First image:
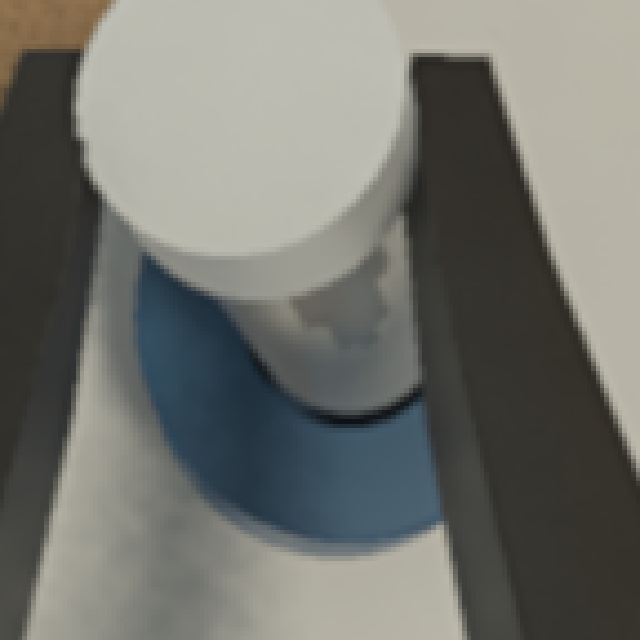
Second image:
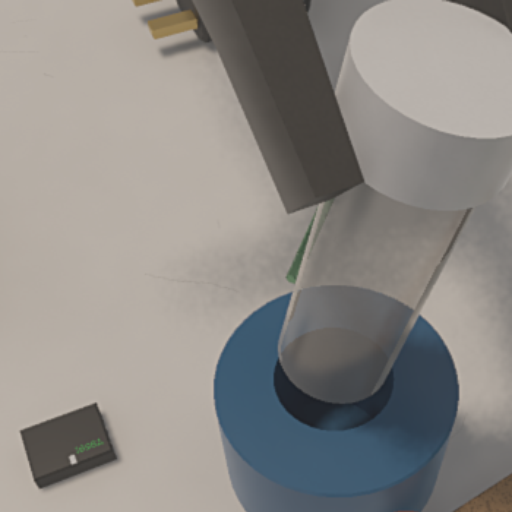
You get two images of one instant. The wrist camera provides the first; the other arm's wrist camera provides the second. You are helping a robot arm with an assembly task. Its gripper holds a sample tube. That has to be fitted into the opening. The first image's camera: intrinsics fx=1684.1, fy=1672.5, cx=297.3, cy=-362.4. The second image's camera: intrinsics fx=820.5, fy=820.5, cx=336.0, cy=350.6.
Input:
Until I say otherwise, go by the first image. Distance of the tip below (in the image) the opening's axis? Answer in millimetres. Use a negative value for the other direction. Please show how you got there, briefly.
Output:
Tip at (351, 308), opening at (347, 314)
Gap along the axis ≈ 8.5 mm
Pushed straight in, it lands at (347, 319)
Its miss has a component of 4.9 px toward the bottom of the picture
Scale that way ≈ 7.69 px/mm
Offset = 4.9 / 7.69 = 0.6 mm
Final answer: 0.6
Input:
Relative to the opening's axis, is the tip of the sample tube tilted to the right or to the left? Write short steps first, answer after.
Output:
Tip at (351, 308)
50 mm back along its center line: (291, 191)
If it were straight, that would be at (375, 226)
The difference has a component of 83.3 px to the left
At about 9.2 px/mm, that's 83.3 / 9.2 = 9.1 mm
Its tail end leans asin(9.1 / 50) = 10° that way, so its tip points to the right
Final answer: right
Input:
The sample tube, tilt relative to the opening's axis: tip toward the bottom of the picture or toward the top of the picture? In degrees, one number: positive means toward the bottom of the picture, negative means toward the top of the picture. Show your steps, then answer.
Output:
Tip at (351, 308)
50 mm back along its center line: (291, 191)
If it were straight, that would be at (375, 226)
The difference has a component of 36.1 px toward the top of the picture
At about 9.43 px/mm, that's 36.1 / 9.43 = 3.8 mm
Its tail end leans asin(3.8 / 50) = 4° that way, so its tip points toward the bottom of the picture
Final answer: 4
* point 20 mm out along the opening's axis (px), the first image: (356, 287)
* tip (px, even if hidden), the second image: (333, 355)
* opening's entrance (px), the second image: (333, 377)
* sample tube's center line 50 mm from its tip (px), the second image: (393, 208)
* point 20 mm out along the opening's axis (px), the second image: (335, 330)
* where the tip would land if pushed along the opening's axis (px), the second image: (332, 375)
